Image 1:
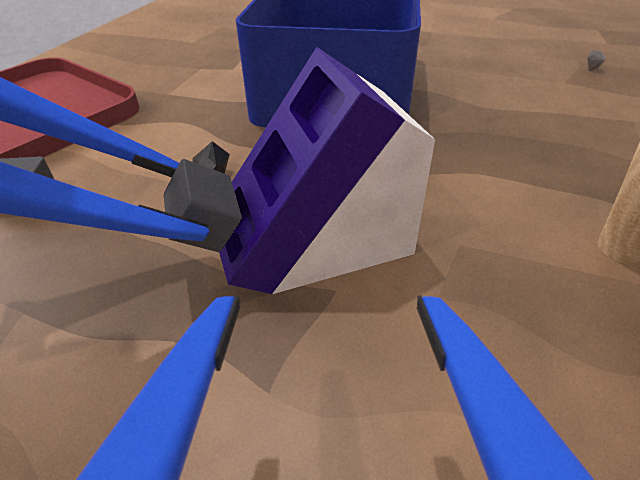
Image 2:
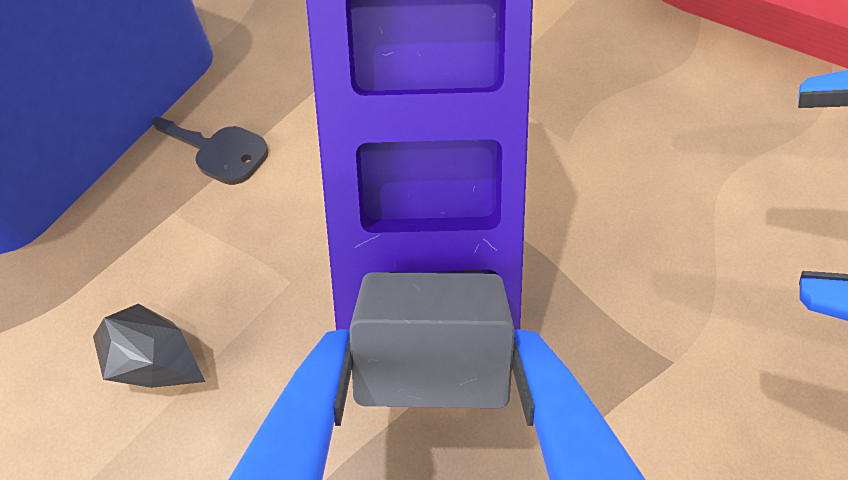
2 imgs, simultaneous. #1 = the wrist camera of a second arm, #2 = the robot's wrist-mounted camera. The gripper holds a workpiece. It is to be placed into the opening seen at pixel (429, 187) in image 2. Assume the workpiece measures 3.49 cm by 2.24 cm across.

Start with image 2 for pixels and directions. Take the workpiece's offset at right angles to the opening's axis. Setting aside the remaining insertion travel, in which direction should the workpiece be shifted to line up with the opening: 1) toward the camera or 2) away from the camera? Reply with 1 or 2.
1

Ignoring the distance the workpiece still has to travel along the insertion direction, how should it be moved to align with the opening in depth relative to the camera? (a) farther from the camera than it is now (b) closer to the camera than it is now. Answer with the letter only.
b

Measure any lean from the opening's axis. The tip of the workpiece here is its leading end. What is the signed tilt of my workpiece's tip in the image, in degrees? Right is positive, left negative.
2°

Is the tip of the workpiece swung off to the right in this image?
Yes.

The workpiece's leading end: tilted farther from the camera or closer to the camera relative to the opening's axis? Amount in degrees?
closer, 1°

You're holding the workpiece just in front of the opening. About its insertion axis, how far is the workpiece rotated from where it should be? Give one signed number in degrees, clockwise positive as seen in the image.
+2°

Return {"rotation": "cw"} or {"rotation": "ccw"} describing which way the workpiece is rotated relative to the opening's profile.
{"rotation": "cw"}
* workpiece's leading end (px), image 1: (224,212)
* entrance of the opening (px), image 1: (272,167)
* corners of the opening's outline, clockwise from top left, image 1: (275,127), (298,167), (269,209), (250,166)
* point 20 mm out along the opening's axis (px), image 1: (234,150)
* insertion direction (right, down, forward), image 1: [0.75, 0.27, 0.60]
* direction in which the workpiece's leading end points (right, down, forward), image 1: [0.78, 0.26, 0.57]
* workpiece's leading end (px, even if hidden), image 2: (432,312)
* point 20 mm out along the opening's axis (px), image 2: (431,212)
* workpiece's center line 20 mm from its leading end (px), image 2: (431,356)
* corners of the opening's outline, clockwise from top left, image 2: (354,142), (502,138), (500,229), (361,233)
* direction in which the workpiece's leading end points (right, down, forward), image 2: [0.03, -0.38, 0.92]
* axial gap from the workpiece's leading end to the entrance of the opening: 8 mm
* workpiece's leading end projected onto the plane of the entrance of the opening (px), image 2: (431,298)
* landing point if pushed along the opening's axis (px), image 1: (239,217)

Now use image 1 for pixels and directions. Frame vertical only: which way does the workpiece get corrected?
Toward the top

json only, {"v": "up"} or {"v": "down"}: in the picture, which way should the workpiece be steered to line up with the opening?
{"v": "up"}

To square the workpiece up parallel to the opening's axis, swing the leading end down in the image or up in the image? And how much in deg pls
down, 1°
